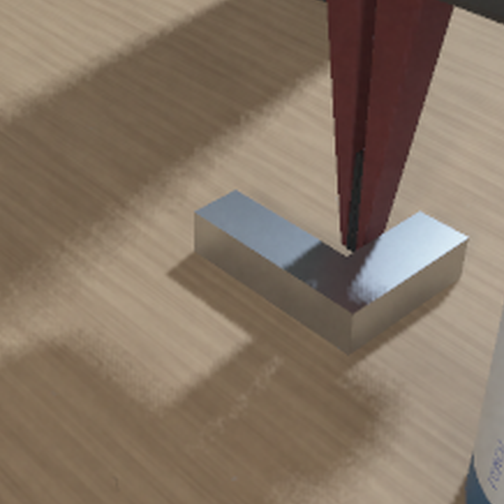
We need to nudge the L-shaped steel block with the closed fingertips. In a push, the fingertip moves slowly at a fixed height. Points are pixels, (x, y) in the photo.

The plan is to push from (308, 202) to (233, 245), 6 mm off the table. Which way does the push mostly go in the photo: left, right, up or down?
left

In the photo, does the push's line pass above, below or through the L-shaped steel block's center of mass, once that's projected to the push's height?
Above it

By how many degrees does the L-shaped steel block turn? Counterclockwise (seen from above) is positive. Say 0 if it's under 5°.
22
